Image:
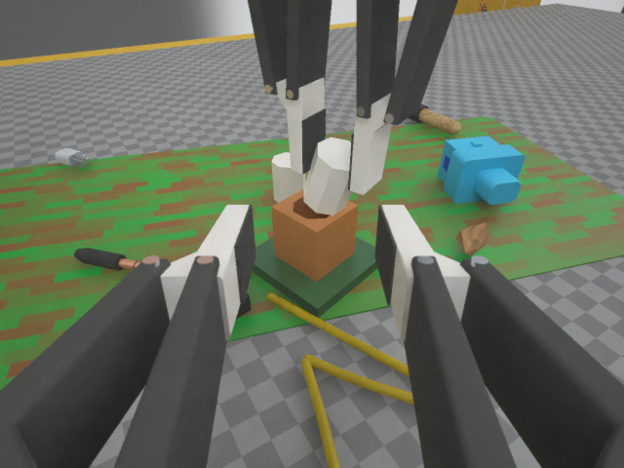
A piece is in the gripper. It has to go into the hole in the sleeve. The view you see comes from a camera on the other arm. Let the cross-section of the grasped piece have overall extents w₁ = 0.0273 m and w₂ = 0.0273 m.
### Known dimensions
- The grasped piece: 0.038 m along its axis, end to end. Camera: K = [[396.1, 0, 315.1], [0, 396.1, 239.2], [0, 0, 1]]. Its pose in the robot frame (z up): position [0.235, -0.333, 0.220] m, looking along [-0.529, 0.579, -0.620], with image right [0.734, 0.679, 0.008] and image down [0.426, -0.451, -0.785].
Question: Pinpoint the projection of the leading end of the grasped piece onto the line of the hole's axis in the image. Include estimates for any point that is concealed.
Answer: [315, 199]

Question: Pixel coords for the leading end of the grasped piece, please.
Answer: [324, 198]

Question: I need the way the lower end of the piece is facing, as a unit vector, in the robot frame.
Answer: [-0.32, 0.01, -0.95]

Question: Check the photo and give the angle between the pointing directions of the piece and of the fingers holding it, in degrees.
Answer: 19°

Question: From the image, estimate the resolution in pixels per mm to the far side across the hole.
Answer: 0.8

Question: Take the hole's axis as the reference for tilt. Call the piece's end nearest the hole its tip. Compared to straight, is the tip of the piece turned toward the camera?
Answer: No

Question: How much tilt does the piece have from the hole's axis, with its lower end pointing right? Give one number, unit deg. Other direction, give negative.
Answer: -14

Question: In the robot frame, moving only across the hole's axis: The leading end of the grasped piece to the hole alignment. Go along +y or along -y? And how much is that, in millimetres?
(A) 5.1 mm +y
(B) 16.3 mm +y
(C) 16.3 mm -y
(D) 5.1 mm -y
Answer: D

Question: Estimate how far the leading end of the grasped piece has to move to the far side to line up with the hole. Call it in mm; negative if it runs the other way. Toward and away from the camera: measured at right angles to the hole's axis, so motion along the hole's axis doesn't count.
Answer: -1.6

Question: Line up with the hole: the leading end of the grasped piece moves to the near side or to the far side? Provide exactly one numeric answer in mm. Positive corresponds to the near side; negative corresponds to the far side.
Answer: 1.6

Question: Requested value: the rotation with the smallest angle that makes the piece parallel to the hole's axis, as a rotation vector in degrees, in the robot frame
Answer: [0, -19, 0]

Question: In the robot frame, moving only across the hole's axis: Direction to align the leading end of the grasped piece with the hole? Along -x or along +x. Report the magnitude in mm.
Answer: -x, 3.4 mm

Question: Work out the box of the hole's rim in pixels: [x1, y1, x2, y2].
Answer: [293, 194, 336, 218]

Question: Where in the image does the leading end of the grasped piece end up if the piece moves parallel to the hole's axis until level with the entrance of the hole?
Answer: [324, 204]

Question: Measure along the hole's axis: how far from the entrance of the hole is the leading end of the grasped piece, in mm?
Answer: 4.9 mm

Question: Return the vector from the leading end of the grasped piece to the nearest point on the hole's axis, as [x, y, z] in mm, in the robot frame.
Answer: [-3.4, -5.1, 0.0]

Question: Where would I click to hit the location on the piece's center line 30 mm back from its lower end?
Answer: [337, 163]

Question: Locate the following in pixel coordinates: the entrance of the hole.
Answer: [314, 205]

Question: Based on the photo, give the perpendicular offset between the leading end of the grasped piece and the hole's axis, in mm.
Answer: 6.1 mm
